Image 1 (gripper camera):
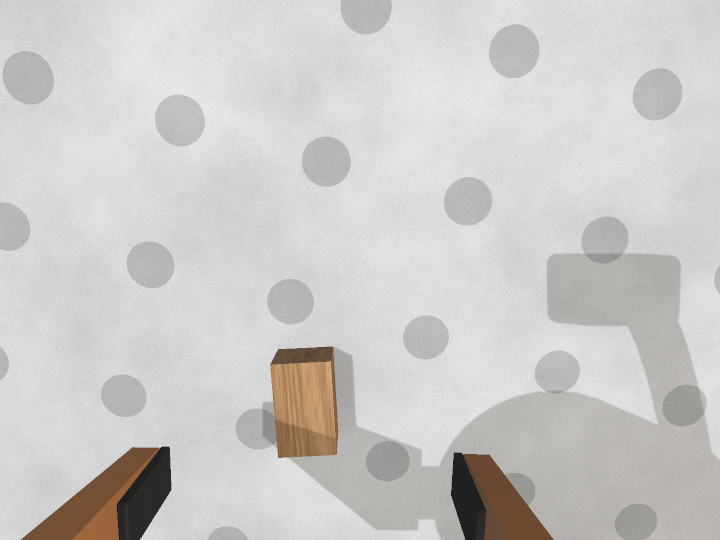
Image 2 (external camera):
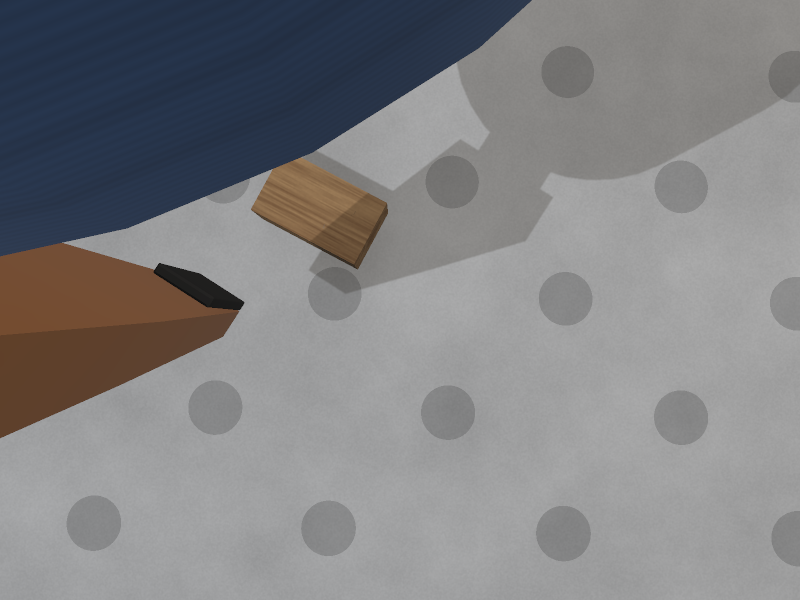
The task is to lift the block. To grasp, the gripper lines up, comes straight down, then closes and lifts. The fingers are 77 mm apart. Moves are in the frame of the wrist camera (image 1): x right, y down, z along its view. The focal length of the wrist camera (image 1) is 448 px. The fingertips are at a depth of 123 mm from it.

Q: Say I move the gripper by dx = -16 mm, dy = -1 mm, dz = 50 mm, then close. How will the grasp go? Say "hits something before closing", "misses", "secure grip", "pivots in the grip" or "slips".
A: secure grip

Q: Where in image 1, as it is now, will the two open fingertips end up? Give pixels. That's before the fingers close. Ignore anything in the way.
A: (185, 408) and (385, 412)

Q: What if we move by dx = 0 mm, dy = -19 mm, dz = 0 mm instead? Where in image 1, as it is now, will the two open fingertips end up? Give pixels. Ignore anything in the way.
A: (171, 400) and (451, 406)

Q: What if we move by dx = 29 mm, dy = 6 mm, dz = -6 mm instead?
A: (273, 499) and (567, 505)

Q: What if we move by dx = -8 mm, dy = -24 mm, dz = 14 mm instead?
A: (164, 369) and (416, 375)

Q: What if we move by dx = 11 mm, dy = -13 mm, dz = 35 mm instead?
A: (243, 385) and (462, 390)

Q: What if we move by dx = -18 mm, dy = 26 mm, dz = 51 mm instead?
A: (180, 475) and (378, 479)
